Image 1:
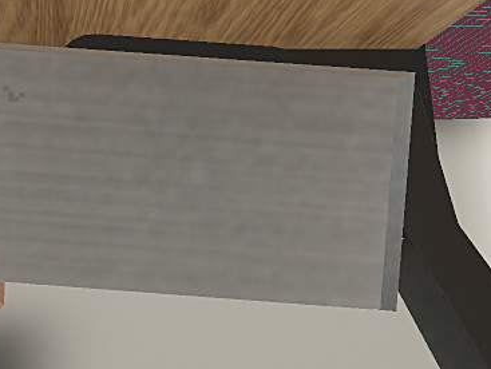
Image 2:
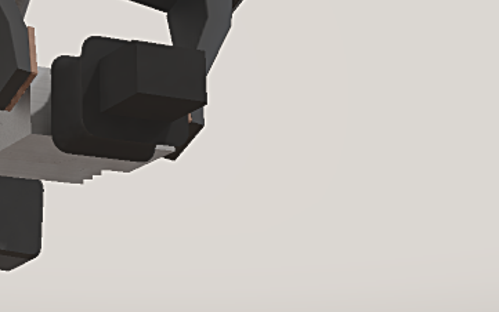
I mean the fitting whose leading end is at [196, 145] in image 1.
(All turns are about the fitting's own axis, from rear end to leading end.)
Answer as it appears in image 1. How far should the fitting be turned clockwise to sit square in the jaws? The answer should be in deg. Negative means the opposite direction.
-9
